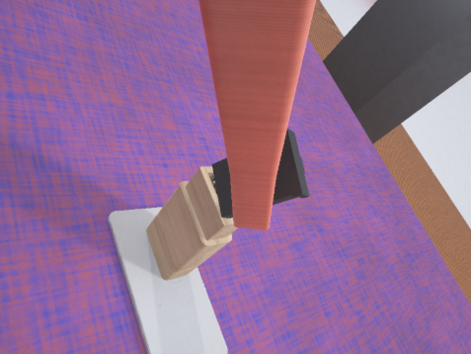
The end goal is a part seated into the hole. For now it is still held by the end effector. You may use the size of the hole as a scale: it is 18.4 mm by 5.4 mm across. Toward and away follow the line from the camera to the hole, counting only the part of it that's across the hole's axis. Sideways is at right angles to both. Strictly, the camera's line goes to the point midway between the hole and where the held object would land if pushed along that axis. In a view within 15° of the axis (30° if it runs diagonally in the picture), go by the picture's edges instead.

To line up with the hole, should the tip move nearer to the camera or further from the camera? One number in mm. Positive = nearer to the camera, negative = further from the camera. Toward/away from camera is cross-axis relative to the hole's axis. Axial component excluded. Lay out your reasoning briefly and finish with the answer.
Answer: Tip at (220, 191), hole at (223, 194)
Gap along the axis ≈ 3.9 mm
Pushed straight in, it lands at (214, 197)
Its miss has a component of 8.2 px nearer to the camera
Scale that way ≈ 2.02 px/mm
Offset = 8.2 / 2.02 = 4.1 mm
Answer: -4.1

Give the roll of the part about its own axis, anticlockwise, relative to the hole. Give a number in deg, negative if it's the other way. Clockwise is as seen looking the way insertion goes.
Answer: -3

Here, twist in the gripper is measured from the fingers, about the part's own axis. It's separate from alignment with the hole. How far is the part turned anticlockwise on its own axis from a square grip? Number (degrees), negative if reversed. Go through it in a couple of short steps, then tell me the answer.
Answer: Across its tip, its midline runs from (215, 166) to (225, 218)
Square in the fingers, that would run from (224, 172) to (215, 213)
So it's rolled about 32° anticlockwise
Answer: 32

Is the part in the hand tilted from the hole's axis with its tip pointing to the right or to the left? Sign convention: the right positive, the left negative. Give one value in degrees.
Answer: -21

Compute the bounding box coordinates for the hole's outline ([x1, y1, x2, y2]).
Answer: [207, 172, 238, 218]

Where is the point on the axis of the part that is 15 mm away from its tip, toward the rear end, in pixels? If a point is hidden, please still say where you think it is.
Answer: (259, 177)

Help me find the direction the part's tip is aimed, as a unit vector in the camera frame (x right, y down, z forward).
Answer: [-0.82, 0.25, 0.52]

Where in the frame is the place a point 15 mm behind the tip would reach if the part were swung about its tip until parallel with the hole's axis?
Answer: (246, 164)

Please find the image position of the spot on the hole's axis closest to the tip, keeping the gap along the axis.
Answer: (228, 188)
